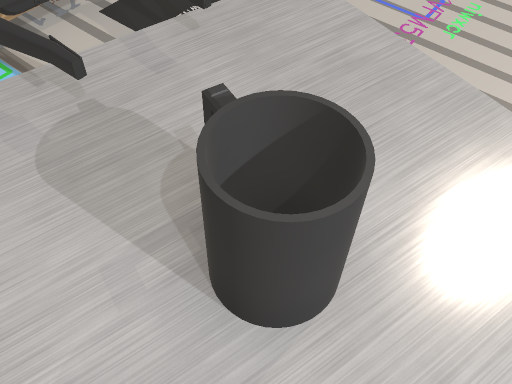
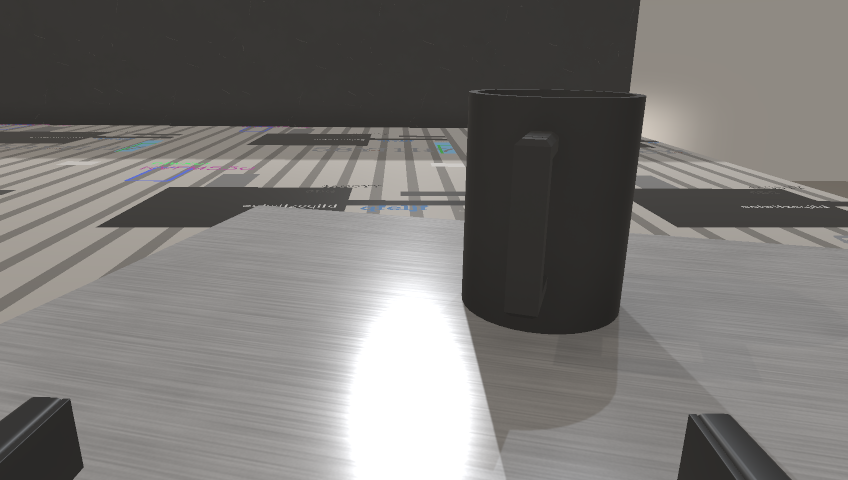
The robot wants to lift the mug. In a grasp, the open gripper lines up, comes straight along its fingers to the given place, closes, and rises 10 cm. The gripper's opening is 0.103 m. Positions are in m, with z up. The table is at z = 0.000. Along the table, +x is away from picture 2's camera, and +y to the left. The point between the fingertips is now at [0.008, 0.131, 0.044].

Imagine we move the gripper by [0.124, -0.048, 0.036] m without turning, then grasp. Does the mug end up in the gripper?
Yes.

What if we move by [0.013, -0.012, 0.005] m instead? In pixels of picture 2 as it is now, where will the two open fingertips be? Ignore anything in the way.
[176, 369] and [718, 382]

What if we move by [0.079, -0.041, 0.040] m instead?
[359, 142] and [724, 148]

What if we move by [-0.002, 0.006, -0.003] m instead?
[41, 455] and [650, 471]
